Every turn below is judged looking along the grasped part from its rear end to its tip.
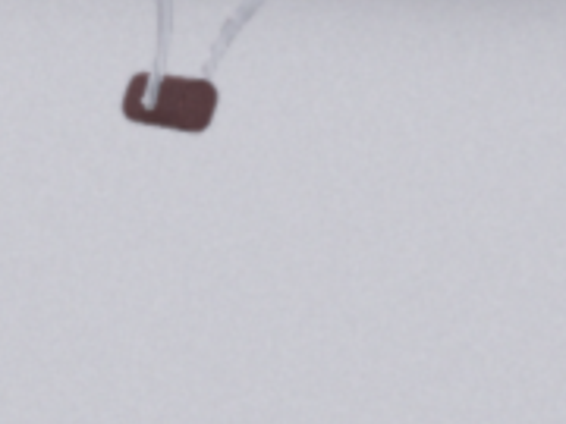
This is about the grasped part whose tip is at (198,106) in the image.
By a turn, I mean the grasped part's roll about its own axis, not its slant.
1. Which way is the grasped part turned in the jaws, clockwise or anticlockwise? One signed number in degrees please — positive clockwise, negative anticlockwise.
7
